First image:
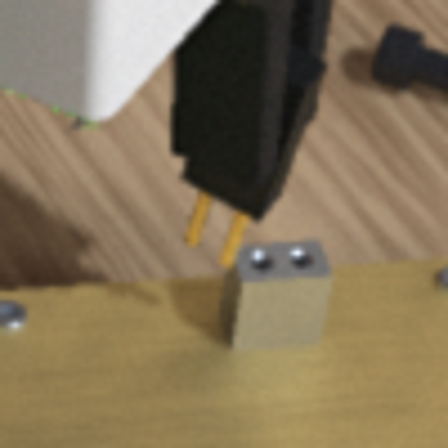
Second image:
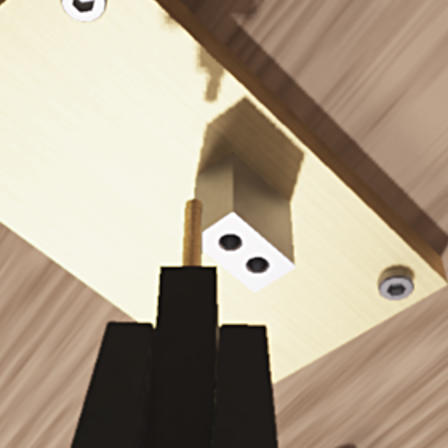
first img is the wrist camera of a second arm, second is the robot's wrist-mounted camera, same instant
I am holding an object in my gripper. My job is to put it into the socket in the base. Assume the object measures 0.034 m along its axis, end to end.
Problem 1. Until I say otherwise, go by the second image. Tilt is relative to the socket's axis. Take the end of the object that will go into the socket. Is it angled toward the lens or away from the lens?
Toward the lens
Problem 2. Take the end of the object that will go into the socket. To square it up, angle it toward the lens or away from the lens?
Away from the lens
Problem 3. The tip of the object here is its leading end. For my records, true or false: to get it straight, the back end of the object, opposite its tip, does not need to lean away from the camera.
True
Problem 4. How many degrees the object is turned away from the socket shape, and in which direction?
41.2° clockwise
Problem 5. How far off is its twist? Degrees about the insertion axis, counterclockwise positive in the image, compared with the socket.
-41.2
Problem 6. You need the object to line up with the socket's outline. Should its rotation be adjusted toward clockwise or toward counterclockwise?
It should be adjusted toward counterclockwise.
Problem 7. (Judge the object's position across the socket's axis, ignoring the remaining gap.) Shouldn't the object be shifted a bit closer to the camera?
No
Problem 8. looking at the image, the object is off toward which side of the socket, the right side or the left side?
the left side
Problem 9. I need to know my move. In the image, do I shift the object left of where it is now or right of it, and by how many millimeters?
Right of it, 6.0 mm
